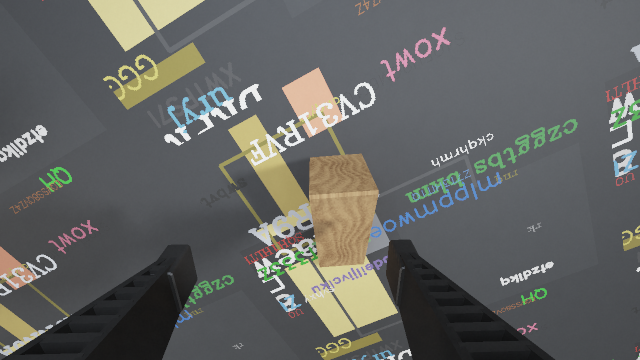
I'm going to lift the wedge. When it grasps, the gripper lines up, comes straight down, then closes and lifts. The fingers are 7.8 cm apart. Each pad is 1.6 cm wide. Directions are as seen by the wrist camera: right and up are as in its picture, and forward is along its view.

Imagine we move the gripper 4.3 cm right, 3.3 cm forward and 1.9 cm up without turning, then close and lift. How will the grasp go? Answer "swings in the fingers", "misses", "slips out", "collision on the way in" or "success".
success

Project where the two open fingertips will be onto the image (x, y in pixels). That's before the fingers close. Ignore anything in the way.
(304, 207) and (455, 204)

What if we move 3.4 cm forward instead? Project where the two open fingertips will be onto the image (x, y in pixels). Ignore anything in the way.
(222, 244) and (372, 240)

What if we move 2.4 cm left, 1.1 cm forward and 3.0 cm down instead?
(150, 323) and (327, 319)
